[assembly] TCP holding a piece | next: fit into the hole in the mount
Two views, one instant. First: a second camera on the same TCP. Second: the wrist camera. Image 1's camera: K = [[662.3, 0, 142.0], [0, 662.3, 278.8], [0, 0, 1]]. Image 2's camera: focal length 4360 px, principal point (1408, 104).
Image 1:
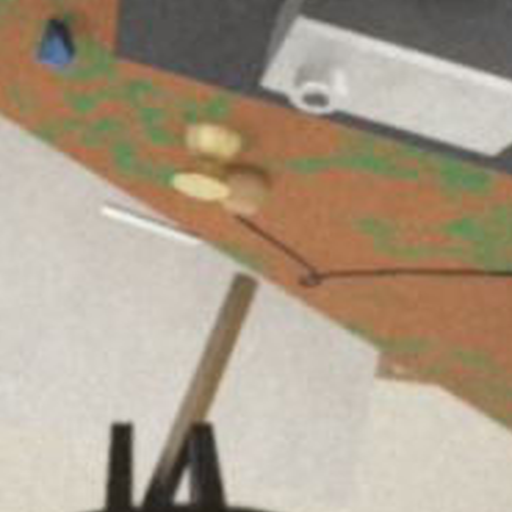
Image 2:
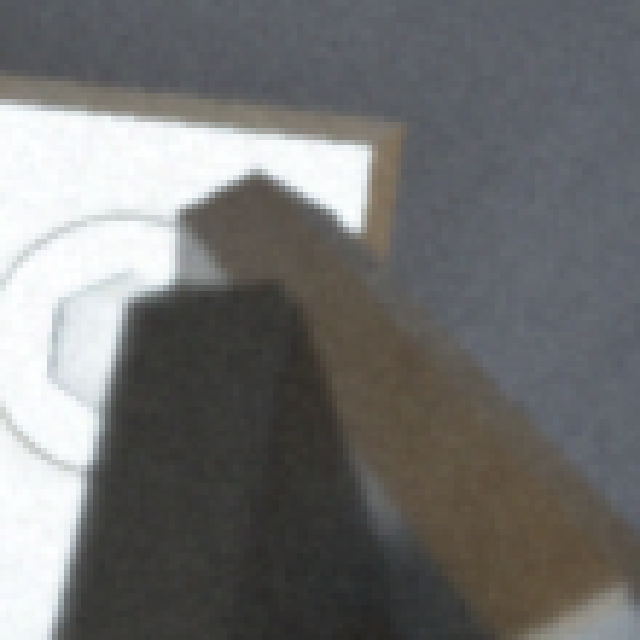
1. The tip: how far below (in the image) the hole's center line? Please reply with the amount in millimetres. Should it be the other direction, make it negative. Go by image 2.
-3.4
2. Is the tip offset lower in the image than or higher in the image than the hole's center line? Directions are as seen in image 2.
Higher
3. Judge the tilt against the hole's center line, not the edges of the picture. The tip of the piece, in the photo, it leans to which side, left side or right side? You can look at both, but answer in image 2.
left
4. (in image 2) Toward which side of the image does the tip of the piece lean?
Left
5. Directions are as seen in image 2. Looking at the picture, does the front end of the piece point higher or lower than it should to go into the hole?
higher
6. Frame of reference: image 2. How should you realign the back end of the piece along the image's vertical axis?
Tilt it up
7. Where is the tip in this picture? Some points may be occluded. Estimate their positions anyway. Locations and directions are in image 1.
(246, 279)
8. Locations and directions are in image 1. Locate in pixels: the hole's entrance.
(315, 99)
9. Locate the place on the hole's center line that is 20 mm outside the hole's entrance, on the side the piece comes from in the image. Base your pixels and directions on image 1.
(299, 170)
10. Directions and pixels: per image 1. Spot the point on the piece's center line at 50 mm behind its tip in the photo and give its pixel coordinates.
(169, 471)
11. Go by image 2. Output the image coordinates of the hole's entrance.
(120, 346)
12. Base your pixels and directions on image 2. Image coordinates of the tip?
(252, 253)
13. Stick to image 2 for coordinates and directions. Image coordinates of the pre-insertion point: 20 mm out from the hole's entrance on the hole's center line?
(108, 343)
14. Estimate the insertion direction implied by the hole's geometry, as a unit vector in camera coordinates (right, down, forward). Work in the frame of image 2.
[-0.26, 0.06, 0.96]
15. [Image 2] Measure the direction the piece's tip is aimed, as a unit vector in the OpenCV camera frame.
[-0.39, -0.16, 0.90]
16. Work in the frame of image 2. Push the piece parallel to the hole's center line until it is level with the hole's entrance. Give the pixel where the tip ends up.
(252, 279)
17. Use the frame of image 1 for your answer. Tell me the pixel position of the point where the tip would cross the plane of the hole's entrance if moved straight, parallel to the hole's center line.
(288, 100)
